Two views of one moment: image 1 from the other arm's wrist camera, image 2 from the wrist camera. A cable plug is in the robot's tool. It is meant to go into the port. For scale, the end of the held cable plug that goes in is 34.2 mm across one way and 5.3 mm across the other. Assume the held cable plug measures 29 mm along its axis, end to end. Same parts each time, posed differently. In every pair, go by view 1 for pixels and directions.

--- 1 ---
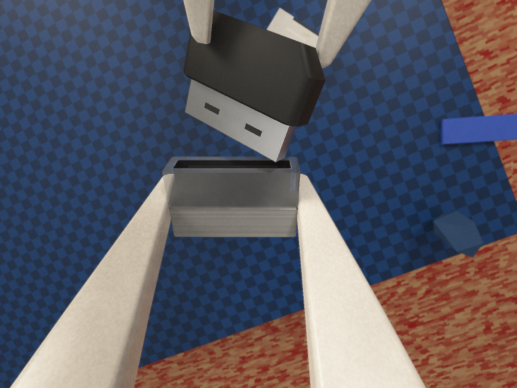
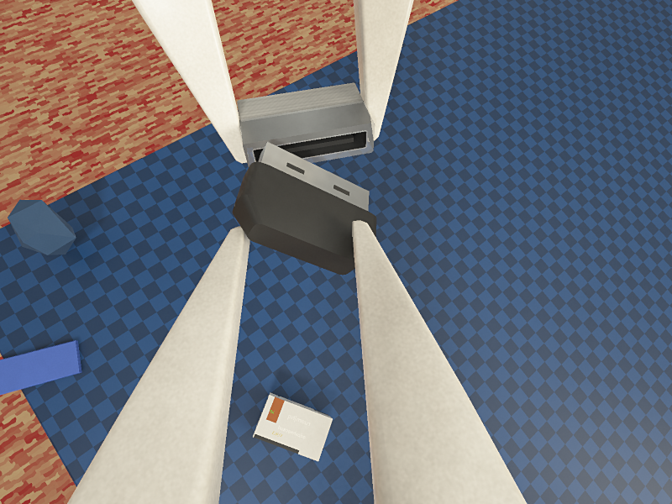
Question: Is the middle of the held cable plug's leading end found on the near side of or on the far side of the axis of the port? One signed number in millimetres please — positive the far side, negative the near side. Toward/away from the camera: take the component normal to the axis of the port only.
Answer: 3
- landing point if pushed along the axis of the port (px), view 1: [233, 160]

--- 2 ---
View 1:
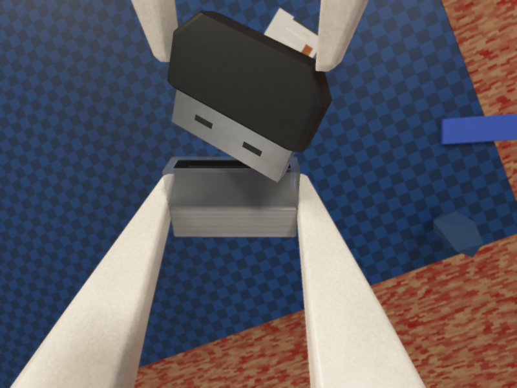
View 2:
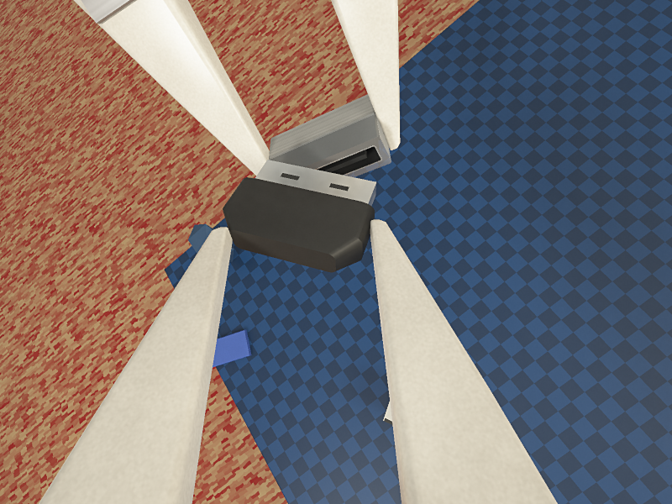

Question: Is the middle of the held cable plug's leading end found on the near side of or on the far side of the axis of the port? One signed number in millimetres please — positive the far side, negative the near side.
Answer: -5
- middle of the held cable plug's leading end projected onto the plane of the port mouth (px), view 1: [229, 172]

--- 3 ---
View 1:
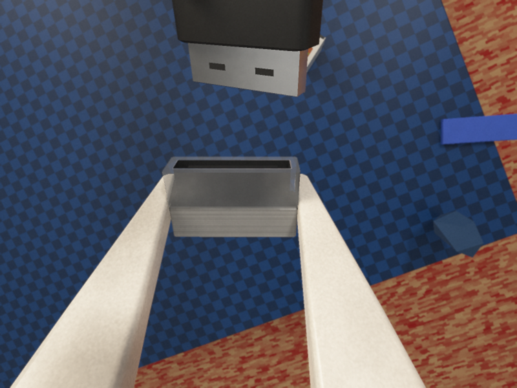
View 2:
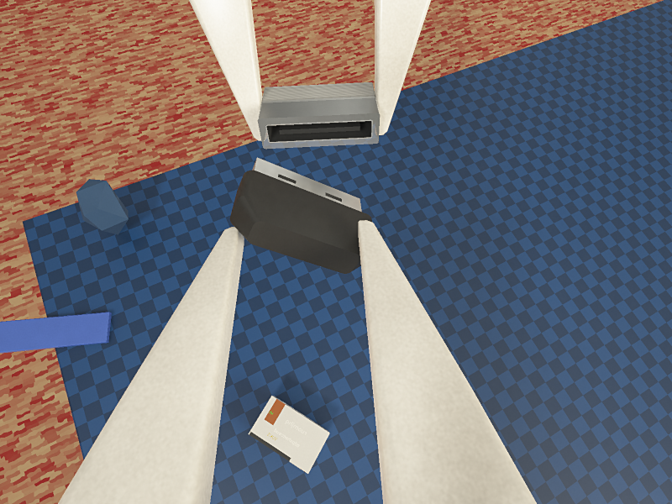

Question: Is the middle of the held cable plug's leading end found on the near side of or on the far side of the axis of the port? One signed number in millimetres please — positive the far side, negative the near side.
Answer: 5
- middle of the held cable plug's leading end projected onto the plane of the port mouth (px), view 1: [247, 156]

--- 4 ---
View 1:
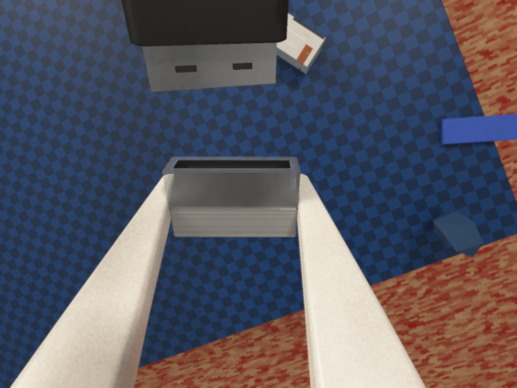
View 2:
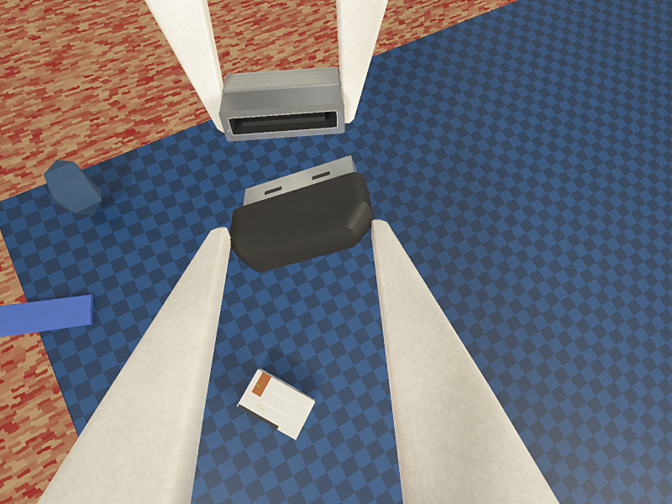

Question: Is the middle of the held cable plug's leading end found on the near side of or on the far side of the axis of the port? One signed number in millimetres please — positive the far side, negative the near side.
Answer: 5
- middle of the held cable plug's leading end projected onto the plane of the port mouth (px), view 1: [220, 157]
